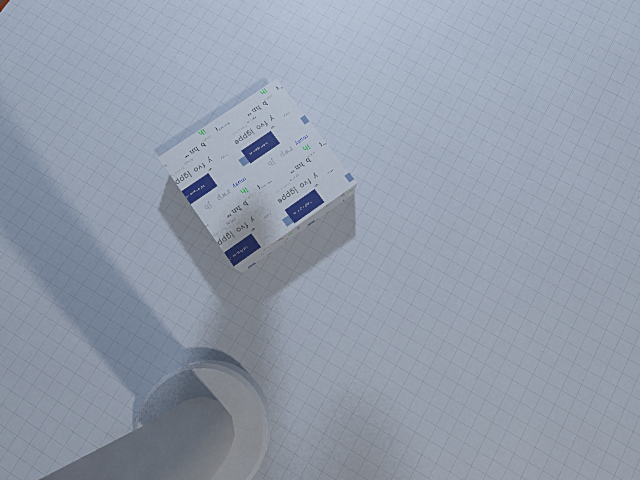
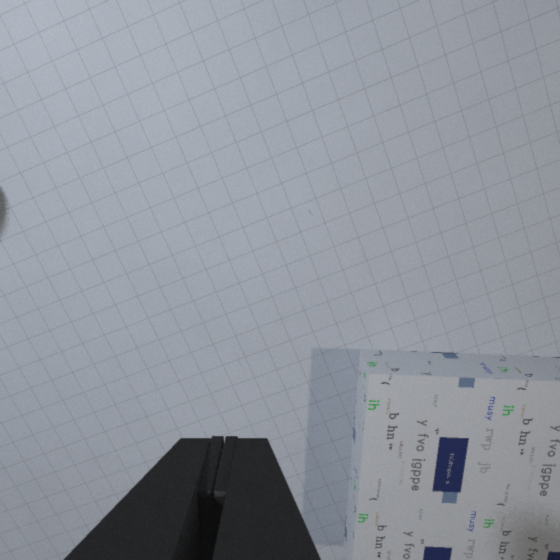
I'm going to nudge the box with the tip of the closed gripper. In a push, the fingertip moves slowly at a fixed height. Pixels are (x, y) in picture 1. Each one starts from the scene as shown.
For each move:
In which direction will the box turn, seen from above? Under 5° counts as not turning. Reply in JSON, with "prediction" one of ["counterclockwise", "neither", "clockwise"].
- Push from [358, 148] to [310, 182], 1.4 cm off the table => {"prediction": "clockwise"}
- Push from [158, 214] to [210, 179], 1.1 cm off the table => {"prediction": "clockwise"}
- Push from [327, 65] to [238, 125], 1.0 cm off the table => {"prediction": "counterclockwise"}
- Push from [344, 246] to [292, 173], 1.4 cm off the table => {"prediction": "counterclockwise"}
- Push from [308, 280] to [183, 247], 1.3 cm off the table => {"prediction": "clockwise"}
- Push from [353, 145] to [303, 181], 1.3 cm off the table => {"prediction": "clockwise"}
